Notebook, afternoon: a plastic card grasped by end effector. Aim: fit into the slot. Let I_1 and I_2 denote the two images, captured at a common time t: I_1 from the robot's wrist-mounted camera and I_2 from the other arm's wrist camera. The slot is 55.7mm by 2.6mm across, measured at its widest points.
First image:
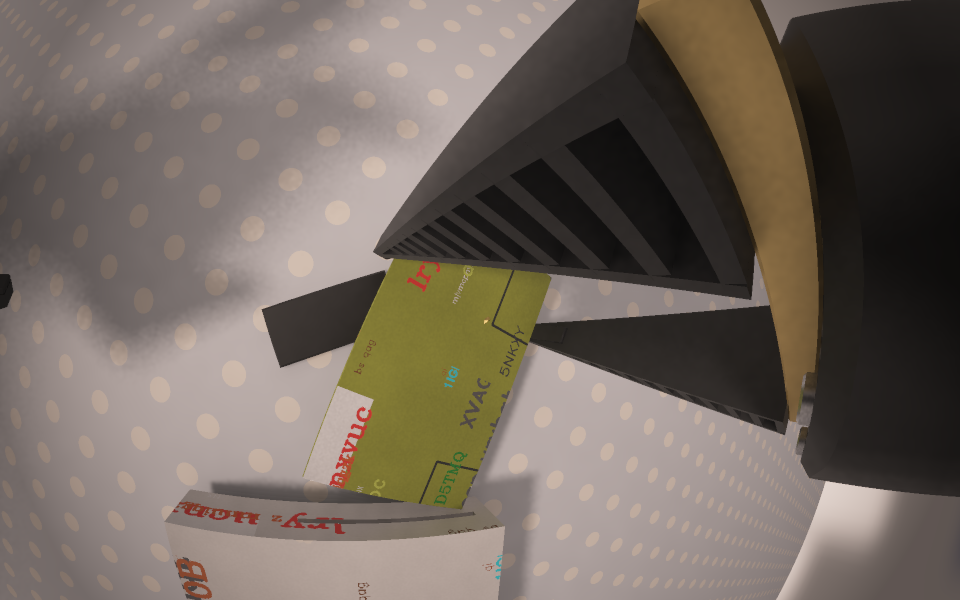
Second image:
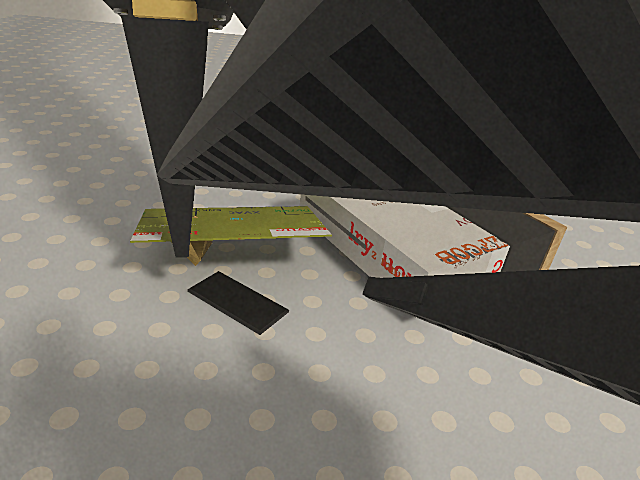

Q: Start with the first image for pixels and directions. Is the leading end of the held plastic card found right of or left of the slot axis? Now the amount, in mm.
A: right, 0.4 mm

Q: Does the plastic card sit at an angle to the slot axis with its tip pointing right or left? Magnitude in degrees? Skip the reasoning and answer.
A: left, 20 degrees

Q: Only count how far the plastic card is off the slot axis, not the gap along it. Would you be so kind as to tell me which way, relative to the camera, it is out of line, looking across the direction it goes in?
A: Toward the camera

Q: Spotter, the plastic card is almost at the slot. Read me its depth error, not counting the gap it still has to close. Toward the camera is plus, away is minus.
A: +2.6 mm

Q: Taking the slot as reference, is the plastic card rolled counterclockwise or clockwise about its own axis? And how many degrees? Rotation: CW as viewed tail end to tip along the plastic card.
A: counterclockwise, 14 degrees

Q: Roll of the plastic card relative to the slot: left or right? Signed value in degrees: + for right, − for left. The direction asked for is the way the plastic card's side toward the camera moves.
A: +14

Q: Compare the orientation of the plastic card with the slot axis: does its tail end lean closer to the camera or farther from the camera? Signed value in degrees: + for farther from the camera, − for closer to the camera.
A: +4

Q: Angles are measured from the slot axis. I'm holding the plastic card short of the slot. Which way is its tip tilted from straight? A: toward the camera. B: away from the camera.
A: A
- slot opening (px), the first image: [389, 520]
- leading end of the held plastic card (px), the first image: [390, 498]
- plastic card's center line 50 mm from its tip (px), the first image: [453, 342]
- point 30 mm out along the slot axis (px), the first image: [389, 429]
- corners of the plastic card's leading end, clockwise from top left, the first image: [307, 478], [457, 508], [458, 509], [307, 479]
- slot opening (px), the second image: [333, 220]
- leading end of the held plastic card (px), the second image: [318, 219]
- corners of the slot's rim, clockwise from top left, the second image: [305, 195], [366, 245], [365, 249], [305, 199]
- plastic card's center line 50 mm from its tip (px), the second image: [217, 222]
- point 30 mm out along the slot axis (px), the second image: [282, 232]
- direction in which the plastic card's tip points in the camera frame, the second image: [0.98, -0.03, 0.21]
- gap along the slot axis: 9.2 mm
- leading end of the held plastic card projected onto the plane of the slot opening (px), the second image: [333, 216]
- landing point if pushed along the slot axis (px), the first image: [390, 524]

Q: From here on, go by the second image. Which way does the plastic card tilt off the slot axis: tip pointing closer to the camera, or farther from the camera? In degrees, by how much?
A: closer, 17 degrees

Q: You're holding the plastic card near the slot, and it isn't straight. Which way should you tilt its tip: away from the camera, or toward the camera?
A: away
